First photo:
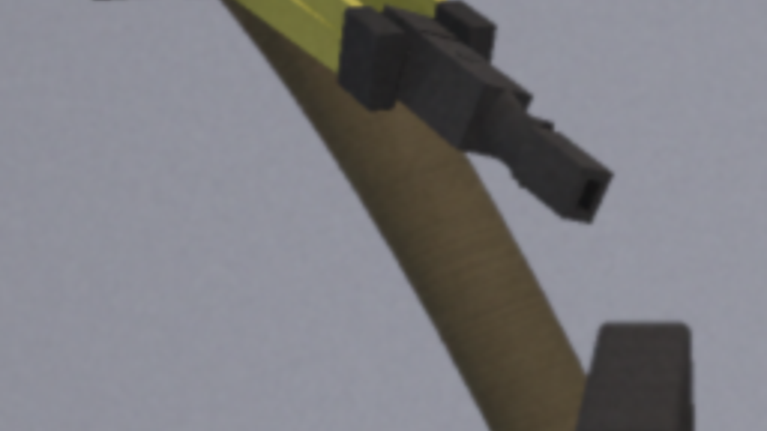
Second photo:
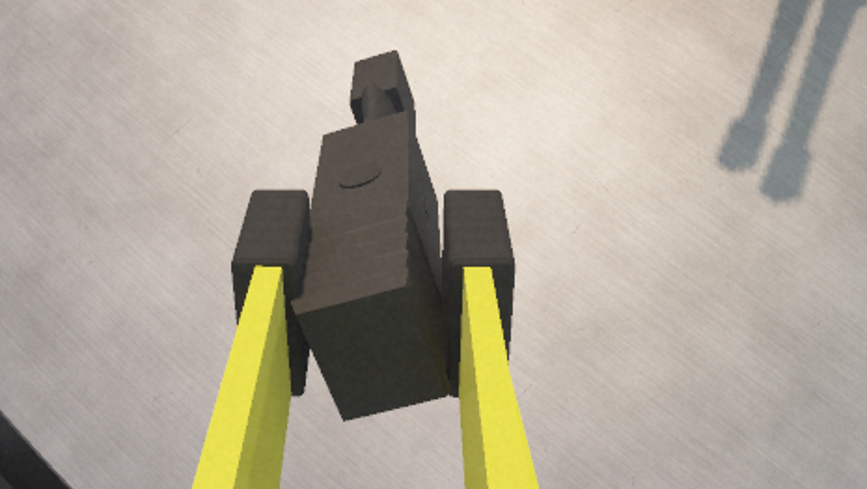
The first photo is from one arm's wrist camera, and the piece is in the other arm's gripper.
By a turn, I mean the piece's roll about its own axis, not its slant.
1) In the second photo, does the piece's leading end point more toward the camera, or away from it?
away

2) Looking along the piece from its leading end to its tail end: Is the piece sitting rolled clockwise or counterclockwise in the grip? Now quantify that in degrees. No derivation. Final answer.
17.4° clockwise
